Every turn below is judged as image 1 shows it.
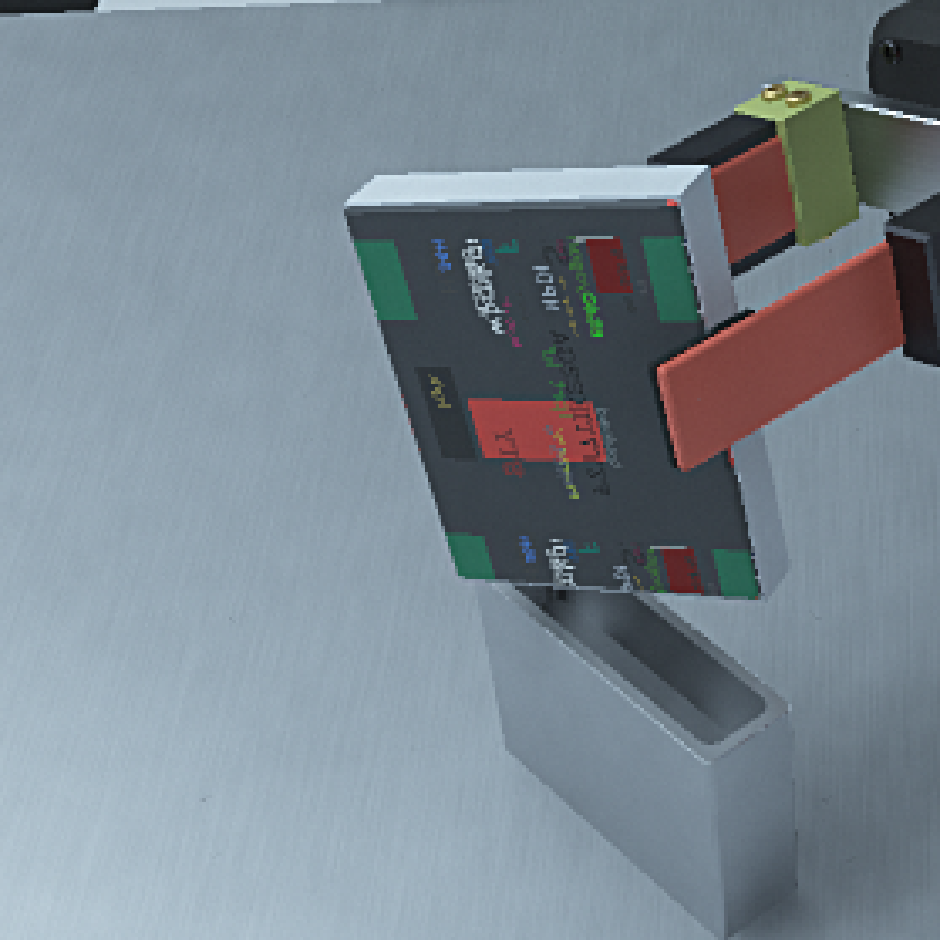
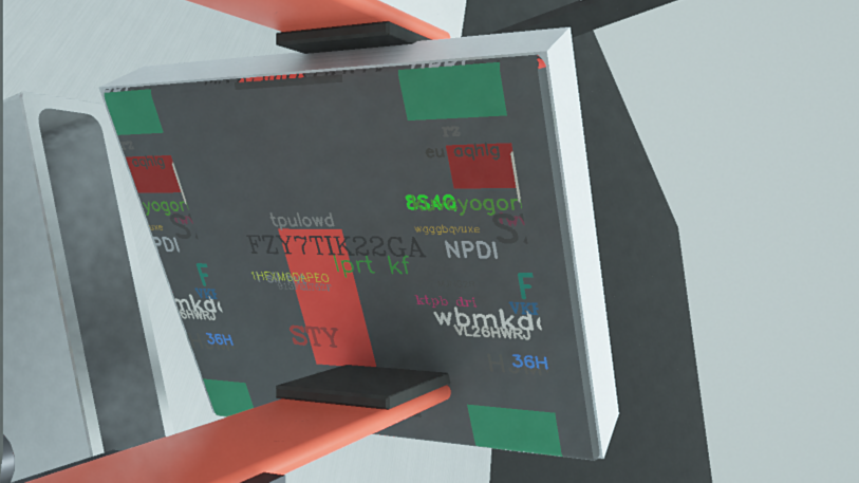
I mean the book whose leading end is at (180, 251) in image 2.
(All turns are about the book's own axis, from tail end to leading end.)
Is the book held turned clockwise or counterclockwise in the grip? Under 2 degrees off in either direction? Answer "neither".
counterclockwise
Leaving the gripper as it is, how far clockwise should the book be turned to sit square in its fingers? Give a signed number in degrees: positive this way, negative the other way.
26
